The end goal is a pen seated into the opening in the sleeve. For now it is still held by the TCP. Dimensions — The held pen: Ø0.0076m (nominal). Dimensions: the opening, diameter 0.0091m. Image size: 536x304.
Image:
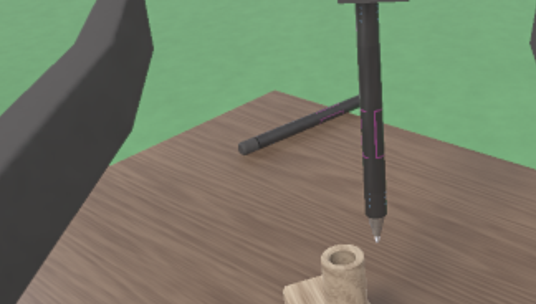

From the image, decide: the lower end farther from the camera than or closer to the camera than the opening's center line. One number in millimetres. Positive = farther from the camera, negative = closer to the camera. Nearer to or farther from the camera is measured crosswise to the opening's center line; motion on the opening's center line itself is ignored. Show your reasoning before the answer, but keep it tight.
Lower end at (377, 242), opening at (342, 256)
Gap along the axis ≈ 1.3 mm
Pushed straight in, it lands at (377, 245)
Its miss has a component of 7.2 px farther from the camera
Scale that way ≈ 1.69 px/mm
Offset = 7.2 / 1.69 = 4.3 mm
Answer: 4.3

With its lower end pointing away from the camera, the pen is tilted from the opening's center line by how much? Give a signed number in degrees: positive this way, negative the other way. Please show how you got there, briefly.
Lower end at (377, 242)
50 mm back along its center line: (371, 105)
If it were straight, that would be at (367, 109)
The difference has a component of 4.2 px farther from the camera
At about 1.26 px/mm, that's 4.2 / 1.26 = 3.3 mm
Its upper end leans asin(3.3 / 50) = 4° that way, so its lower end points closer to the camera
Answer: -4
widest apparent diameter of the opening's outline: 27 px
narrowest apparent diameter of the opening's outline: 15 px
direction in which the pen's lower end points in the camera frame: [0.05, 0.97, 0.24]
